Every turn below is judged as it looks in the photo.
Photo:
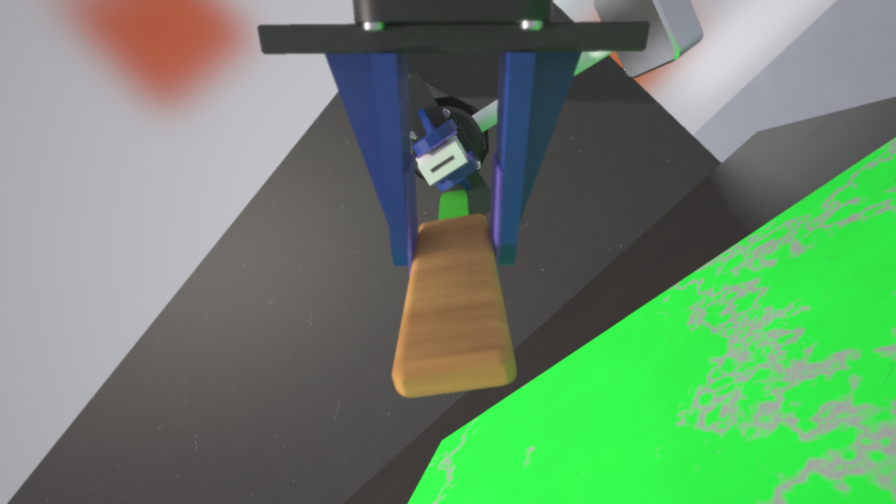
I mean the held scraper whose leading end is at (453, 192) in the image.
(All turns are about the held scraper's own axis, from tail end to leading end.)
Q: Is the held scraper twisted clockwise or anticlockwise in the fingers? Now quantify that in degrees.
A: 9.9° anticlockwise

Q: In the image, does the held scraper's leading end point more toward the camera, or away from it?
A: Away

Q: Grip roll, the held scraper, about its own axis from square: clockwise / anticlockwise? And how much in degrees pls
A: 9.9° anticlockwise
